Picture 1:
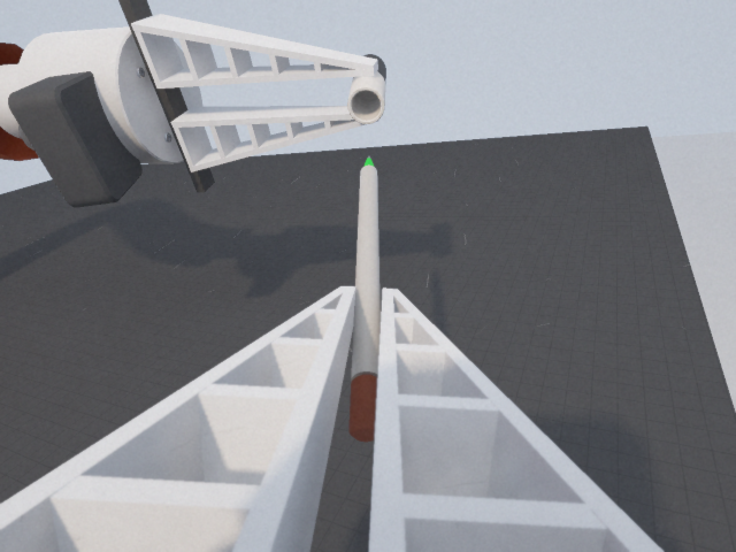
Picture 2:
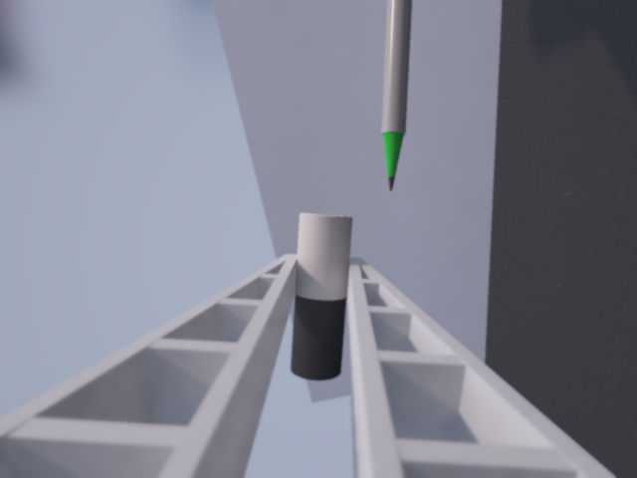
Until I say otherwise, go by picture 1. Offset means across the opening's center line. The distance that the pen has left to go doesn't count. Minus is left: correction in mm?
-4 mm
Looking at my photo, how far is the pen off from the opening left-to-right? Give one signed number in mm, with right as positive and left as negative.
+4 mm
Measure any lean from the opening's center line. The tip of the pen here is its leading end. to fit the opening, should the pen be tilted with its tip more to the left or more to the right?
right
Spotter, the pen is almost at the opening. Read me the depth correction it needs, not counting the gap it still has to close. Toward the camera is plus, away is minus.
+20 mm
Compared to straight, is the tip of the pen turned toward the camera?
No
